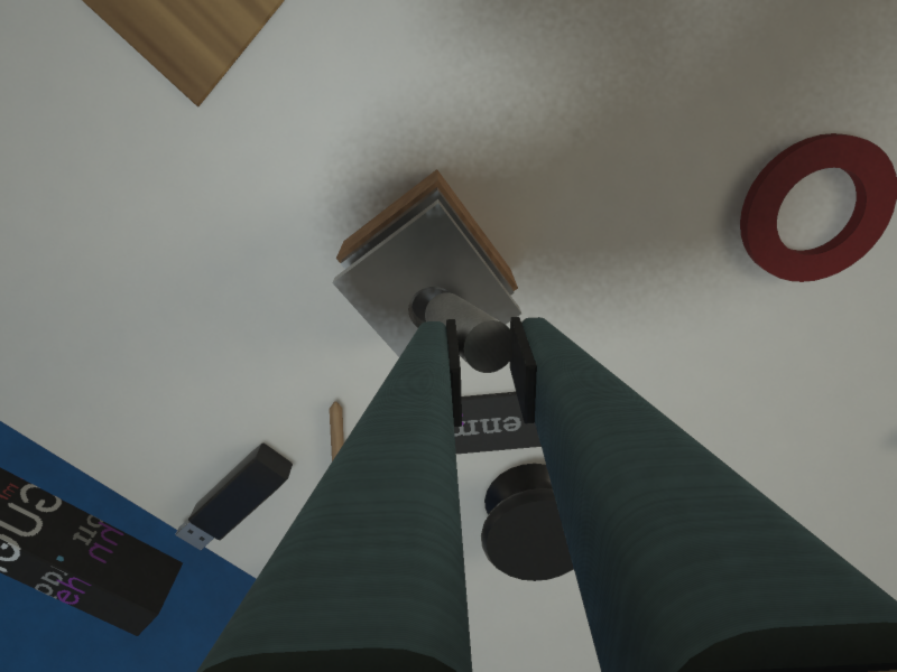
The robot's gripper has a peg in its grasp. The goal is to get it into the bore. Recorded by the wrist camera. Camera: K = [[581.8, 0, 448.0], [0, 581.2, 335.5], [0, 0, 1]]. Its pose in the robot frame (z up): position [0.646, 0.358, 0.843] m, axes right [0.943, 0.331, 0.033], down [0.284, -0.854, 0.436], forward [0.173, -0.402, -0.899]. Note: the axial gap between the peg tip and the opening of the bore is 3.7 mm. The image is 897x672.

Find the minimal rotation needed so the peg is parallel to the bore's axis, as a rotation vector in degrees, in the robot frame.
[15, -9, 0]
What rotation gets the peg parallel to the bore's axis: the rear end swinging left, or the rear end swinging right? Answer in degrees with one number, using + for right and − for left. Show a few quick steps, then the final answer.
Tip at [445, 314]
30 mm back along its center line: [483, 342]
If it were straight, that would be at [450, 369]
The difference has a component of 34.2 px right
At about 4.65 px/mm, that's 34.2 / 4.65 = 7.4 mm
Its rear end leans asin(7.4 / 30) = 14° that way, so its tip points left
Final answer: -14
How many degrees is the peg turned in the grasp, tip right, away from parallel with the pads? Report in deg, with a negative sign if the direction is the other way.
-14
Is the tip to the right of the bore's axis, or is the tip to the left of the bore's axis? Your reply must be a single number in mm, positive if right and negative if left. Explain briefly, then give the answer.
Tip at [445, 314], bore at [433, 310]
Gap along the axis ≈ 3.7 mm
Pushed straight in, it lands at [445, 308]
Its miss has a component of 12.1 px right
Scale that way ≈ 3.73 px/mm
Offset = 12.1 / 3.73 = 3.2 mm
Final answer: 3.2
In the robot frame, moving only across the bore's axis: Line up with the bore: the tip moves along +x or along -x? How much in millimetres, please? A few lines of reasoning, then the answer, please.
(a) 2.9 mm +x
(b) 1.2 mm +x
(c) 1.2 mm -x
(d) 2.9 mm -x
Move right ≈ -3.2 mm, along [0.93, 0.37, 0.00]
Move to the far side ≈ 0.3 mm, along [0.37, -0.93, 0.00]
x: -3.2 × 0.93 + 0.3 × 0.37 = -2.9 mm
Final answer: d
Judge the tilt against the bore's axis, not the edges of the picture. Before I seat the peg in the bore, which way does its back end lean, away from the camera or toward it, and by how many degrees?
Toward the camera, by 11 degrees.
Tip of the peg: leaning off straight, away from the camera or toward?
Away
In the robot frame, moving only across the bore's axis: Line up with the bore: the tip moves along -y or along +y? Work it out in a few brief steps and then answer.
Move right ≈ -3.2 mm, along [0.93, 0.37, 0.00]
Move to the far side ≈ 0.3 mm, along [0.37, -0.93, 0.00]
y: -3.2 × 0.37 + 0.3 × -0.93 = -1.5 mm
Final answer: -y
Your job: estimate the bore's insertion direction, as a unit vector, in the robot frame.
[0.00, 0.00, -1.00]
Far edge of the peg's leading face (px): [447, 334]
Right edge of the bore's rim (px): [455, 309]
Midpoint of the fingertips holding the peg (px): [482, 343]
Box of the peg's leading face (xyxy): [425, 292, 466, 334]
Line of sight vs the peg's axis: 19°
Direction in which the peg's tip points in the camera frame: [-0.27, -0.23, 0.93]
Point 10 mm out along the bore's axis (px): [434, 325]
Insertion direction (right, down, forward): [-0.03, -0.44, 0.90]
